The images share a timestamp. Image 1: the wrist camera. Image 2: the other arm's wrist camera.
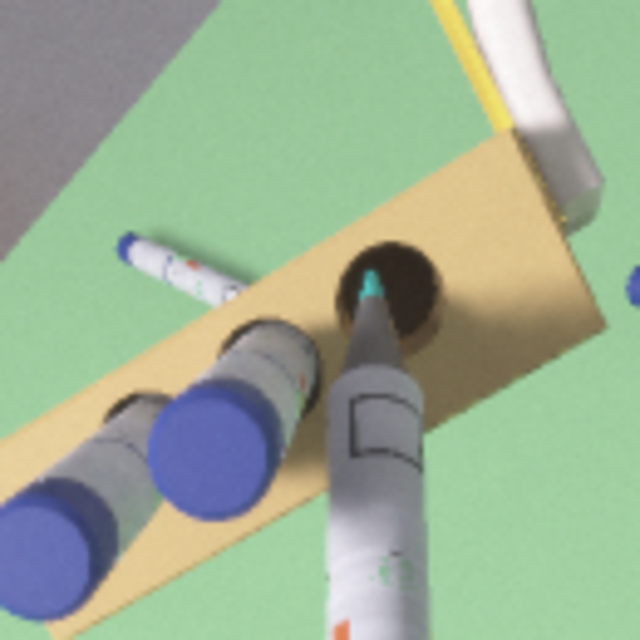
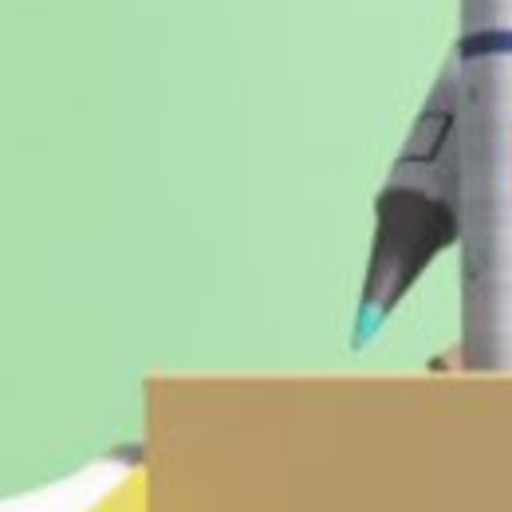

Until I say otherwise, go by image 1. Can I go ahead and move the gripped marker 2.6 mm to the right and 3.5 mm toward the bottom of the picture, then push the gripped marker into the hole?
Not yet. Swing the gripped marker's back end 40° toward the top of the picture, pivoting on its leading end. Then make that move, and push it straight in.
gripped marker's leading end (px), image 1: [372, 274]
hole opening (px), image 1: [391, 301]
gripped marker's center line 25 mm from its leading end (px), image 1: [374, 416]
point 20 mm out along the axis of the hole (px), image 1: [392, 309]
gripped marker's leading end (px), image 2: [356, 346]
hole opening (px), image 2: [356, 373]
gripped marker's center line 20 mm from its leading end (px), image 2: [409, 232]
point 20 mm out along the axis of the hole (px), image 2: [354, 214]
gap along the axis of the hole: 3.3 mm
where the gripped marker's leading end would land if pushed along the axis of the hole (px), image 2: [356, 372]
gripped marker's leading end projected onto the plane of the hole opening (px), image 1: [372, 274]

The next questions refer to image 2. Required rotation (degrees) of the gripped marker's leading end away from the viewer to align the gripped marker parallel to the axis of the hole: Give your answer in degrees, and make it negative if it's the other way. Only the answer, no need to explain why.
34

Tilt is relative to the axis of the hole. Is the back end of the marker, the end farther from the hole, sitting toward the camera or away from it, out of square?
Away from it
